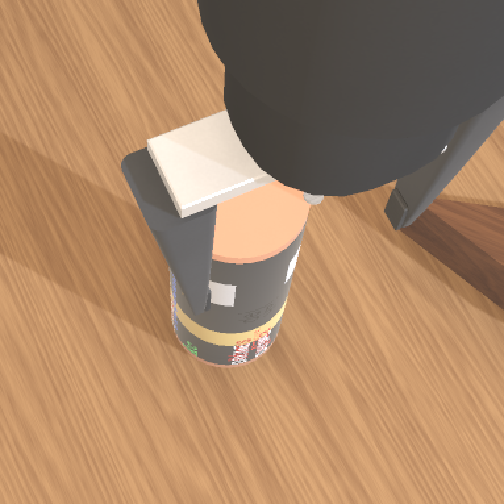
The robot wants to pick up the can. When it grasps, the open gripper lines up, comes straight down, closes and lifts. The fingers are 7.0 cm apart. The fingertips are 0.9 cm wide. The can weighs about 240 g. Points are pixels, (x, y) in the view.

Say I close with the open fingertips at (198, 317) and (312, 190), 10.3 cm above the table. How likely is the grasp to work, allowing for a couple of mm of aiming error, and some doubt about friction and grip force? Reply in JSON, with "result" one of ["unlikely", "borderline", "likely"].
{"result": "borderline"}
